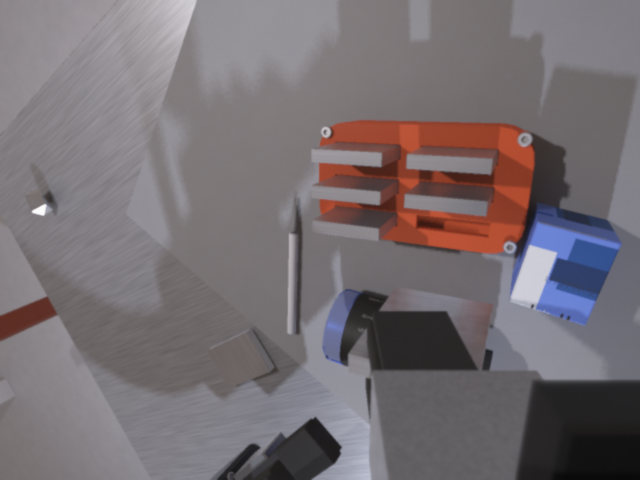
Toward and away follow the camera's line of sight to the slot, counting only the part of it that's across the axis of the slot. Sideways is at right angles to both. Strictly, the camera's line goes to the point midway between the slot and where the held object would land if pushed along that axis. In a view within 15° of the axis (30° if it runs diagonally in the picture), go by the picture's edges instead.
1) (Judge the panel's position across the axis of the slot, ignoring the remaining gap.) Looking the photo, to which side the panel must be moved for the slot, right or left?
Left

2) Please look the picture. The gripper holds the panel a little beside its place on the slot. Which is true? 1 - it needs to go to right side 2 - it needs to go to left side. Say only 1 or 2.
2

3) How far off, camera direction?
7.5 mm too far from the camera.
